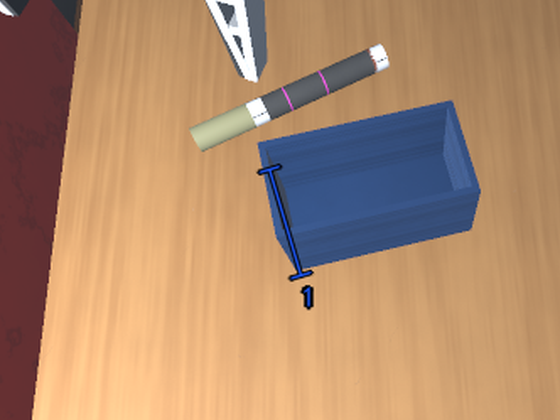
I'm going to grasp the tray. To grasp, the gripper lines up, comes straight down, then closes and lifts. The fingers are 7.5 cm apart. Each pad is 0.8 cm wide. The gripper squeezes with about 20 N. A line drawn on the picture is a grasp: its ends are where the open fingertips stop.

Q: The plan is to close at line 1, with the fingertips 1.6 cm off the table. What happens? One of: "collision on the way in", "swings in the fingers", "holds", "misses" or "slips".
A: holds
